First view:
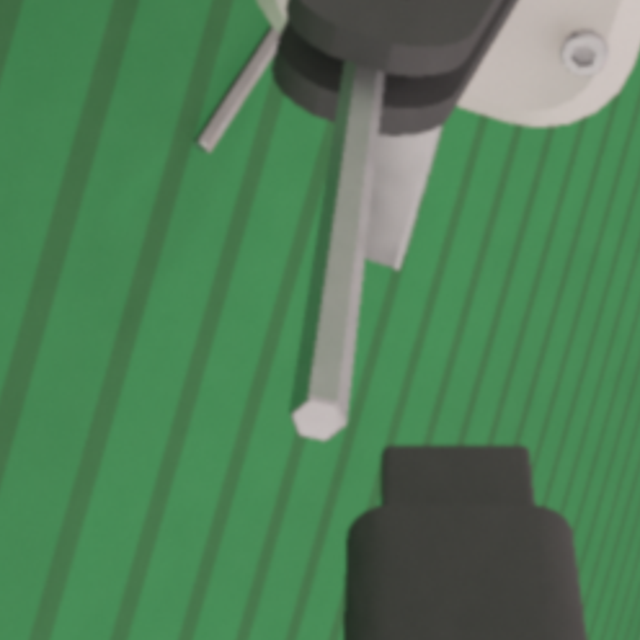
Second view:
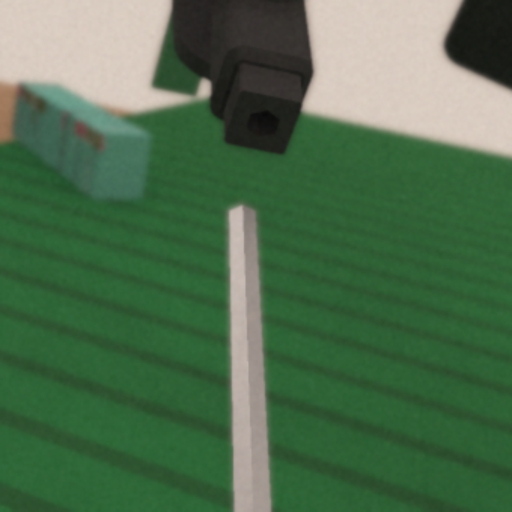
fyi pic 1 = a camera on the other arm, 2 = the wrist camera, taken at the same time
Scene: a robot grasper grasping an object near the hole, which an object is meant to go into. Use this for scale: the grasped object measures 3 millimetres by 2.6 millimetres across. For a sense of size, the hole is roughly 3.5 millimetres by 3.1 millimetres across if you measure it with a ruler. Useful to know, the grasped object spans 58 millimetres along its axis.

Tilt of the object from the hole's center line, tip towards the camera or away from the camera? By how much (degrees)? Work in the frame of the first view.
0 deg

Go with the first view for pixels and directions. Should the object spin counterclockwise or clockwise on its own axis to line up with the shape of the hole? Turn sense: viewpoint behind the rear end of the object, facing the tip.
clockwise

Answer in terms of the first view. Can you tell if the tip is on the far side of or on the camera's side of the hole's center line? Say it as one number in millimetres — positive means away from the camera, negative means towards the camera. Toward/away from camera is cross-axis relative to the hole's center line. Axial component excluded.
0.5

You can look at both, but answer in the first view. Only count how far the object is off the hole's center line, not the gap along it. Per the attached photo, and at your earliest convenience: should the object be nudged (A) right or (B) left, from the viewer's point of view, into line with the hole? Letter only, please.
A

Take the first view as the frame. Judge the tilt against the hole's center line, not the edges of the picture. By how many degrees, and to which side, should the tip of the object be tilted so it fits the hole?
3° to the right

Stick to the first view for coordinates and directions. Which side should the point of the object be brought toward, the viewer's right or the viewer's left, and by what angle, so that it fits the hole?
The viewer's right, 3°

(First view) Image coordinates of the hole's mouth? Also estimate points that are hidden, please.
(454, 499)

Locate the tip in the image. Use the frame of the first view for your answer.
(317, 420)

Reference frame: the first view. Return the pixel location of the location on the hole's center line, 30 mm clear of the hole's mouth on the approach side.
(438, 173)

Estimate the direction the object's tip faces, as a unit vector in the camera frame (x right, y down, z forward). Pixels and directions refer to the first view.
[-0.05, 0.42, -0.91]

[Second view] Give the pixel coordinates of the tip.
(242, 215)

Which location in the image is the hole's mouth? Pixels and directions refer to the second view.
(263, 123)

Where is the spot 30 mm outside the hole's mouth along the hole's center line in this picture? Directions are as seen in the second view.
(275, 372)

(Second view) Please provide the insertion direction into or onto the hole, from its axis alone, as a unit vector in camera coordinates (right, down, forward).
[0.00, -0.58, 0.81]

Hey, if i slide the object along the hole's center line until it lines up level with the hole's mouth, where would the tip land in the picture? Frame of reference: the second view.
(241, 173)

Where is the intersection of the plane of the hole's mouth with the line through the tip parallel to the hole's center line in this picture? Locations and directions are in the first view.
(312, 505)
